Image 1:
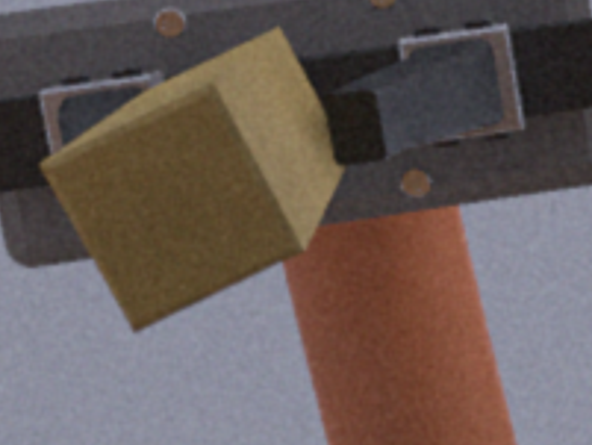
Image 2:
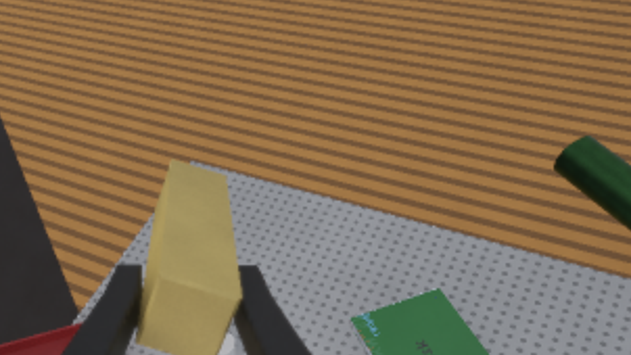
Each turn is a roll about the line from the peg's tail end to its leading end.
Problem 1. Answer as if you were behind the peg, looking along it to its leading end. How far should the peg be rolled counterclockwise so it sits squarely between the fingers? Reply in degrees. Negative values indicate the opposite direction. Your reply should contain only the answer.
17.6
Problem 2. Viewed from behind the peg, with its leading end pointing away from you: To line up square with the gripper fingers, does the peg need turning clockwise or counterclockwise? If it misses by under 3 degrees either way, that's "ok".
counterclockwise
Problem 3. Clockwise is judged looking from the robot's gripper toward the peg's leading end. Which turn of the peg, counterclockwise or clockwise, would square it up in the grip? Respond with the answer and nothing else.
counterclockwise
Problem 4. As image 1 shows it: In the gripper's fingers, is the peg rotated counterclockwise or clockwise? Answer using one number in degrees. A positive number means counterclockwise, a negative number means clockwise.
17.6
